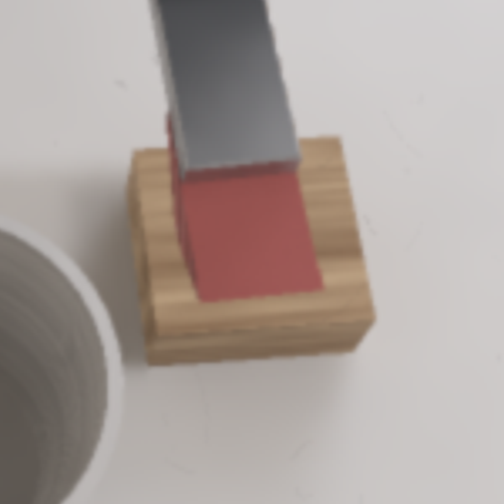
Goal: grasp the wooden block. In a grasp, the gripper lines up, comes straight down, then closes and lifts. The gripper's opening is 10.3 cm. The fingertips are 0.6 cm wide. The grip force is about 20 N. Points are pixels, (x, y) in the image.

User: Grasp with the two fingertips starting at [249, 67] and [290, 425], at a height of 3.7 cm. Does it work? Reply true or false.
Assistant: false
